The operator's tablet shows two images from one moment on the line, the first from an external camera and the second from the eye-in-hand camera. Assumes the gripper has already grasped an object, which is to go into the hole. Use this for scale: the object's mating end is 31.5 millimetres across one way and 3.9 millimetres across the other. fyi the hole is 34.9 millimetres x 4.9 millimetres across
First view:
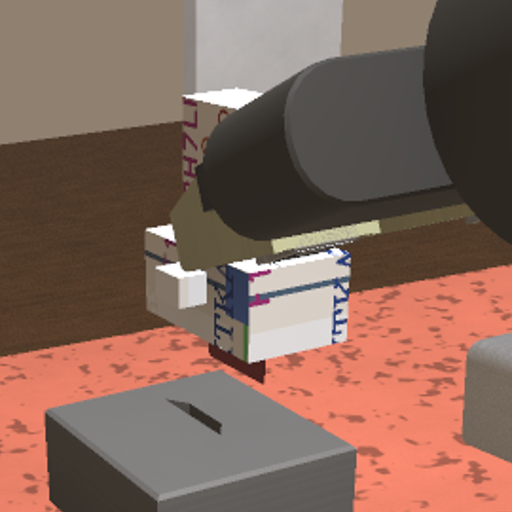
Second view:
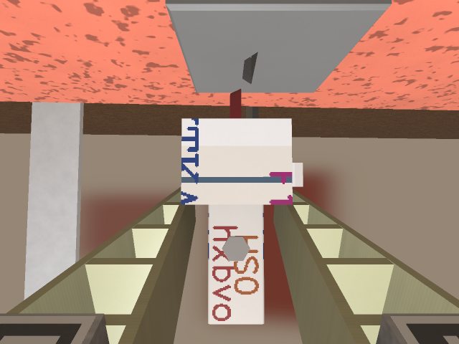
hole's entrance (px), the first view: (198, 414)
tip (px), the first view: (241, 368)
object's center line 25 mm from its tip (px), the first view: (242, 287)
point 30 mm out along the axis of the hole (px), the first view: (198, 323)
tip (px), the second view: (234, 101)
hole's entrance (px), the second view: (248, 70)
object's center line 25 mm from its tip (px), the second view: (234, 164)
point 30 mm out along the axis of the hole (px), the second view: (249, 136)
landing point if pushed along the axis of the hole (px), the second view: (234, 55)
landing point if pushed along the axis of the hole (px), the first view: (240, 425)
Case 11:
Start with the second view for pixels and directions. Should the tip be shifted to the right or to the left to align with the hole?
right
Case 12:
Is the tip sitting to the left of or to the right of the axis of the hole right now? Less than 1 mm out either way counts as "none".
left
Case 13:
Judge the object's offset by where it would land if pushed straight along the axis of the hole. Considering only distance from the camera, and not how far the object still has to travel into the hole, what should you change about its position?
Move it farther from the camera
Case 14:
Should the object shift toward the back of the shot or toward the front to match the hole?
Toward the back
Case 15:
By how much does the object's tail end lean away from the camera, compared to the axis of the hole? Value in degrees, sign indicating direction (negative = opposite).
+1
